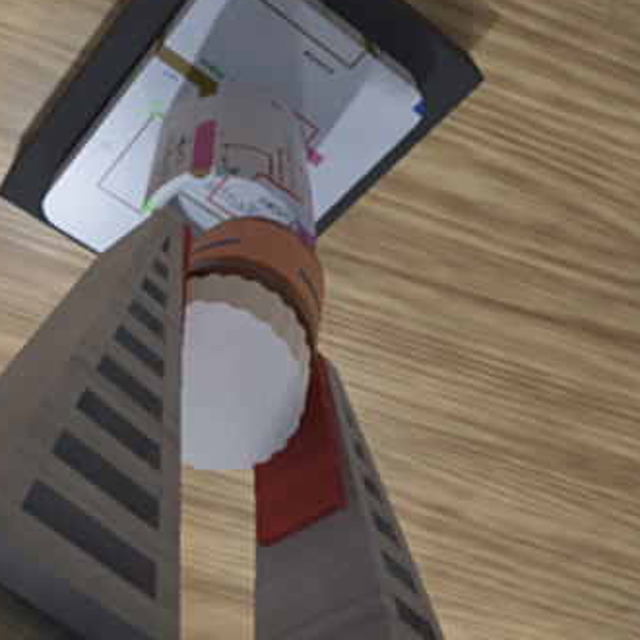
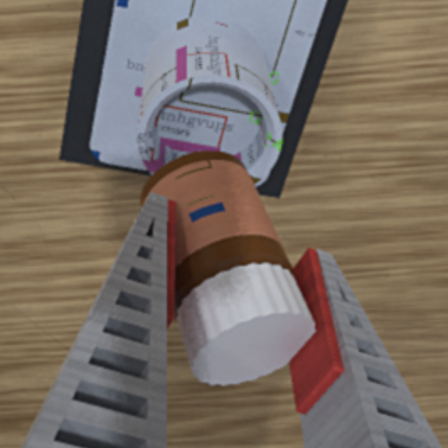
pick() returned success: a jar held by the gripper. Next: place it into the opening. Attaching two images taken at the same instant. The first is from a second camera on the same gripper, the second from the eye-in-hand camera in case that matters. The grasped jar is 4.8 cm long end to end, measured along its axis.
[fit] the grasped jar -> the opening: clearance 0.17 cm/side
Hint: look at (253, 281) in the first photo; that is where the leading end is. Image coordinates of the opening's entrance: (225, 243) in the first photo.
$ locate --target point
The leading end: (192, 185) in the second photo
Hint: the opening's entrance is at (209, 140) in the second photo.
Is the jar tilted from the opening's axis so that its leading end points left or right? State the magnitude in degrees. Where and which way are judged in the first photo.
8 degrees right
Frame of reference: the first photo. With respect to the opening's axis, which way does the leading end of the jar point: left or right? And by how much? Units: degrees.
8 degrees right
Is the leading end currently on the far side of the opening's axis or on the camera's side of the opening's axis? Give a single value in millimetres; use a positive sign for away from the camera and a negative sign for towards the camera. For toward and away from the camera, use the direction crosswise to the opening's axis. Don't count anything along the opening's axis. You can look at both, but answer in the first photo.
-1.8
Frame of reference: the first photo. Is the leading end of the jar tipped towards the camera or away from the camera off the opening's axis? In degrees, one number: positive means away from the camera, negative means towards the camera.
19
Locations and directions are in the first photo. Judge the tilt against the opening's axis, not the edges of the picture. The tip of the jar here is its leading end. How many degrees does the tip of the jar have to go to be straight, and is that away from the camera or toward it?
19°, toward the camera
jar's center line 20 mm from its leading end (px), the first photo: (239, 318)
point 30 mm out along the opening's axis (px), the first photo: (221, 334)
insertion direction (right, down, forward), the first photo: [0.06, -0.53, 0.85]
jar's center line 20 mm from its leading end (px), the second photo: (215, 245)
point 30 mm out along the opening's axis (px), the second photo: (214, 205)
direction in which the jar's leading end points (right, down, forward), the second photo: [-0.27, -0.63, 0.73]
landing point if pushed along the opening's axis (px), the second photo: (191, 152)
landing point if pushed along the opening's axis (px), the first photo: (253, 237)
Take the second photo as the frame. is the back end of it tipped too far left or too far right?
right
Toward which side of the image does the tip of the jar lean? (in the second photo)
Left
